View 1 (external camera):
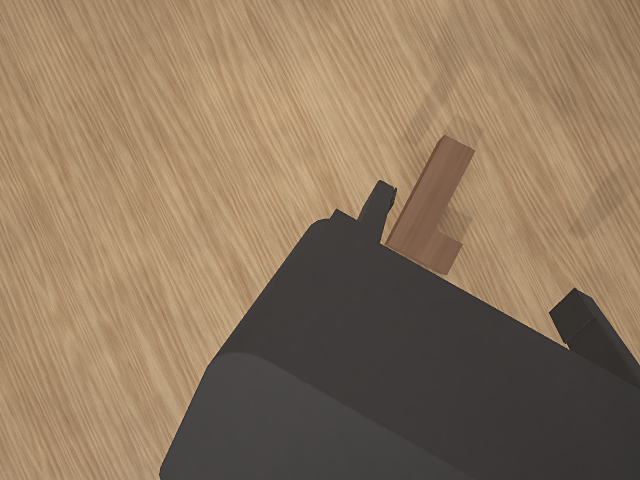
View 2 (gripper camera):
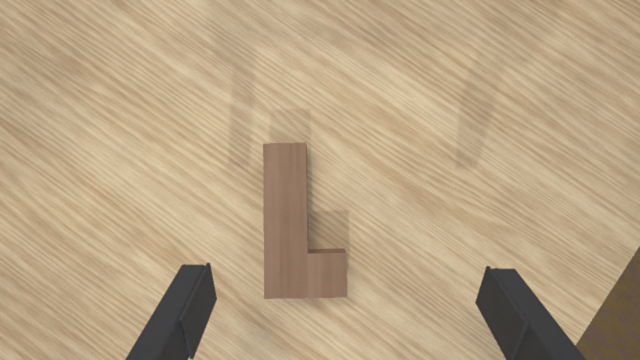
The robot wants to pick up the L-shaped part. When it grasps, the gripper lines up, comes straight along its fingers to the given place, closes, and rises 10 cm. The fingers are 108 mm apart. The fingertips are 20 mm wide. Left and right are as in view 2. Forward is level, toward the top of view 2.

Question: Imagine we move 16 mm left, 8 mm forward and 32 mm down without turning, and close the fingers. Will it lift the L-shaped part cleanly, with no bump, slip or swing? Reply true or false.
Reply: true
